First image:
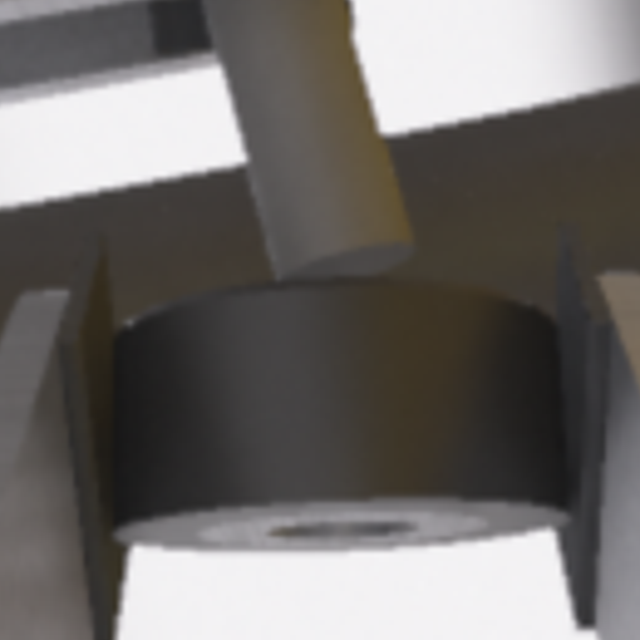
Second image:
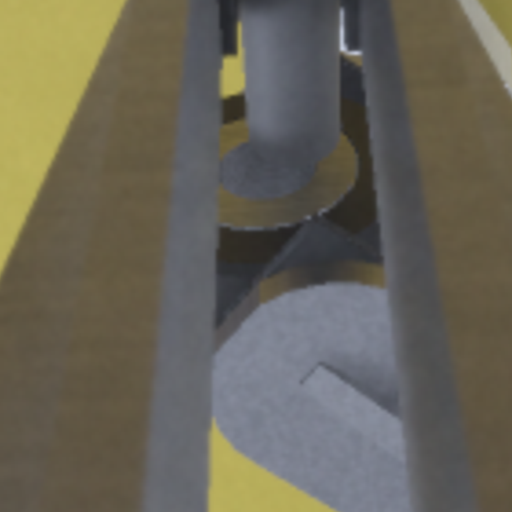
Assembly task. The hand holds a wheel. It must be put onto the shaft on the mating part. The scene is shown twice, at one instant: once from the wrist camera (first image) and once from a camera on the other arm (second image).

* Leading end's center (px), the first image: [337, 330]
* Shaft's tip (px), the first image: [347, 266]
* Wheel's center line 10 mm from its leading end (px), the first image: [342, 480]
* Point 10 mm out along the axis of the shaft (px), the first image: [387, 414]
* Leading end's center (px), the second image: [266, 167]
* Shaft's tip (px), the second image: [294, 130]
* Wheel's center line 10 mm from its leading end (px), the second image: [274, 248]
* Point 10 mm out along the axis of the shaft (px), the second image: [297, 196]
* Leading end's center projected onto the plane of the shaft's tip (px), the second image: [265, 144]
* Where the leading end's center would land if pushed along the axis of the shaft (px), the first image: [324, 282]
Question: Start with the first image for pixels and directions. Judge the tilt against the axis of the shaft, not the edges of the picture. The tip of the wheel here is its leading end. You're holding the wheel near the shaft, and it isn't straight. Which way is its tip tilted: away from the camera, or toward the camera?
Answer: away
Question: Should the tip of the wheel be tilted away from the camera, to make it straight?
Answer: No
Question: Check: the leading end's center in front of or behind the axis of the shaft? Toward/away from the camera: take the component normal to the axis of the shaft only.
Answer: Behind
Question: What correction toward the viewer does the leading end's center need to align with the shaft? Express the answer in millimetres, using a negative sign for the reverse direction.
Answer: 3
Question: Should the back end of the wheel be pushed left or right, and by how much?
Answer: Right, 13.0°
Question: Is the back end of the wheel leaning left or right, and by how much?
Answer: Left, 13.0°
